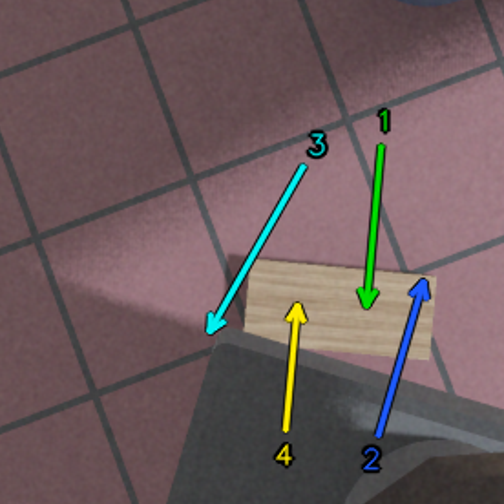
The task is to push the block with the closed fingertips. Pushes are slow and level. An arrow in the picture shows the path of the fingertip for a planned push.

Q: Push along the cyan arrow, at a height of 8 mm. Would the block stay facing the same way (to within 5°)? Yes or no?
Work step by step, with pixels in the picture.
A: The push goes from (303, 166) to (209, 330).
In the picture, it goes mostly down.
The center of mass is at (338, 308).
The push's line passes left of the center of mass.
Pushing down, left of the center of mass, turns it counterclockwise.
Answer: No
